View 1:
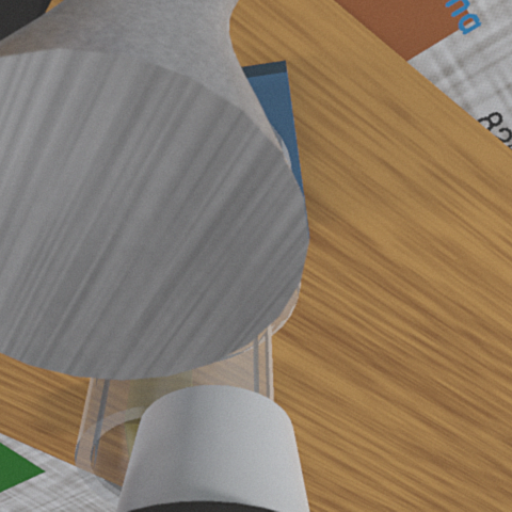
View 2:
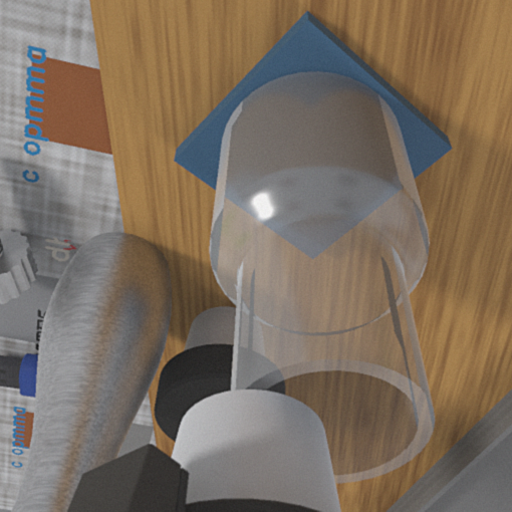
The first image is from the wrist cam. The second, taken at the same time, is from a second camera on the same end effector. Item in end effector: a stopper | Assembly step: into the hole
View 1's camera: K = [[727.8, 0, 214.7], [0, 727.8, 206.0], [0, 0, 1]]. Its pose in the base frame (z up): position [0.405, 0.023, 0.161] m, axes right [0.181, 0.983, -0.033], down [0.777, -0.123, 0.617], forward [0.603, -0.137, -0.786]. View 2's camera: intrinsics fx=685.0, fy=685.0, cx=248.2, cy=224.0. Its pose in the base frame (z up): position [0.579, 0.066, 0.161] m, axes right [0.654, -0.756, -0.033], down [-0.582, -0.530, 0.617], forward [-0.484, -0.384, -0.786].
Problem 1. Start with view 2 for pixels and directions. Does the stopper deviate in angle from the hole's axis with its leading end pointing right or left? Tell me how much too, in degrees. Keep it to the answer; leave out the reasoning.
0 degrees
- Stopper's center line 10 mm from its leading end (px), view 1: x=214, y=492
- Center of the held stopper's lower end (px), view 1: x=216, y=433
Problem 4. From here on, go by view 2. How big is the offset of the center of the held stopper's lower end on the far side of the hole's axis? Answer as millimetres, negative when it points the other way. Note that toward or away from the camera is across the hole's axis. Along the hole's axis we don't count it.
1.0
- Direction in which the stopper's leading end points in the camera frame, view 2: [0.03, -0.62, 0.79]
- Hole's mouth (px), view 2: x=330, y=427
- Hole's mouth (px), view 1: x=175, y=466
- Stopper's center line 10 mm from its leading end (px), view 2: x=250, y=490
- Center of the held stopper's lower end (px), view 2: x=252, y=435
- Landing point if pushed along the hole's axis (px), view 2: x=252, y=430
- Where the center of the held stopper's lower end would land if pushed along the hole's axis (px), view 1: x=216, y=428
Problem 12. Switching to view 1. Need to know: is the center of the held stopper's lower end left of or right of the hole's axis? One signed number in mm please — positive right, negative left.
6.3
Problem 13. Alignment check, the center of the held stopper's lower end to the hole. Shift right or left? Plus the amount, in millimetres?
6.3 mm left
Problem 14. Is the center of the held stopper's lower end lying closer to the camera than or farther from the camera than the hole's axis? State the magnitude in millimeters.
11.6 mm closer
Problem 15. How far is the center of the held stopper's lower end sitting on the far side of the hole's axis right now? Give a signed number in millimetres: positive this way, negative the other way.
-11.6
